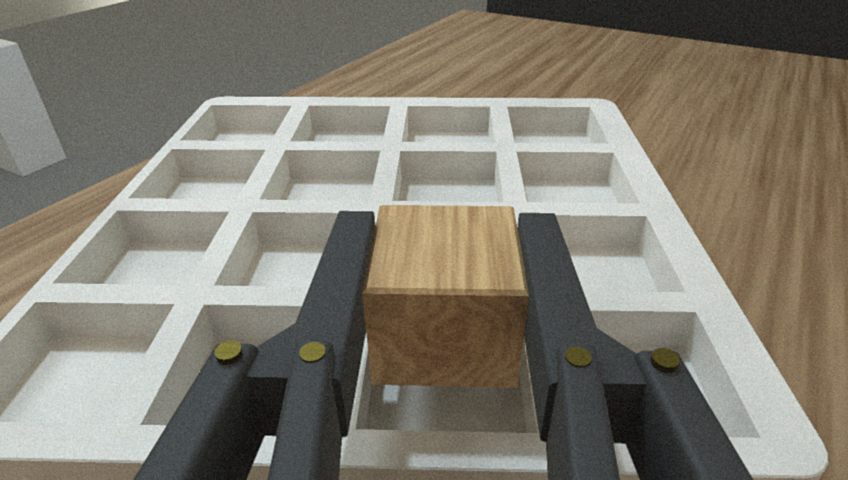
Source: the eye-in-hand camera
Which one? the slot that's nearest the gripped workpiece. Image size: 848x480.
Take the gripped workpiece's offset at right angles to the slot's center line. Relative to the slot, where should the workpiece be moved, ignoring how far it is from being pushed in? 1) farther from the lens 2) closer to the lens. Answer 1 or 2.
2
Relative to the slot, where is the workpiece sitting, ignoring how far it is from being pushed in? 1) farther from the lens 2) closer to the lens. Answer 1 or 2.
1
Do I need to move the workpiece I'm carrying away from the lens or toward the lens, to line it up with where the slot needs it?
I need to move it toward the lens.
